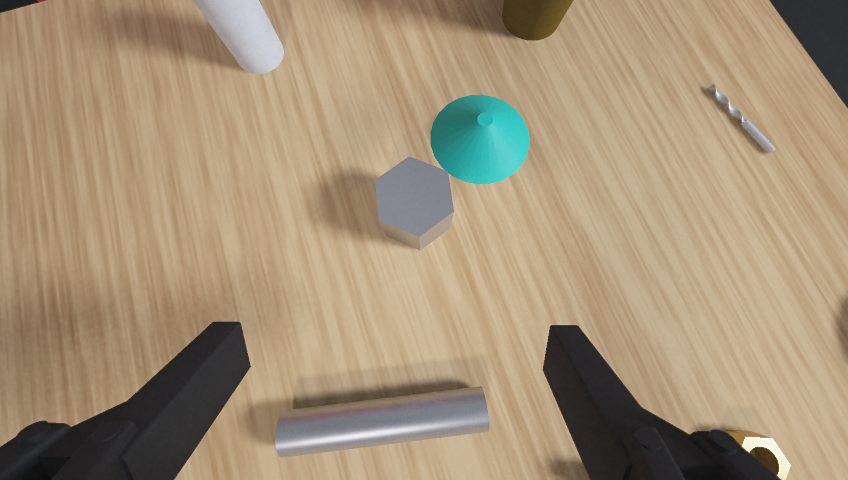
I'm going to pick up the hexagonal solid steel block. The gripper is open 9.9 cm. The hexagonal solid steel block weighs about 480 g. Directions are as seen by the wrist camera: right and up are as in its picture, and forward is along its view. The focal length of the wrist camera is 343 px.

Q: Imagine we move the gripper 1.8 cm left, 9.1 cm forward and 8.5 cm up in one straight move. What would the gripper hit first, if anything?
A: Nothing
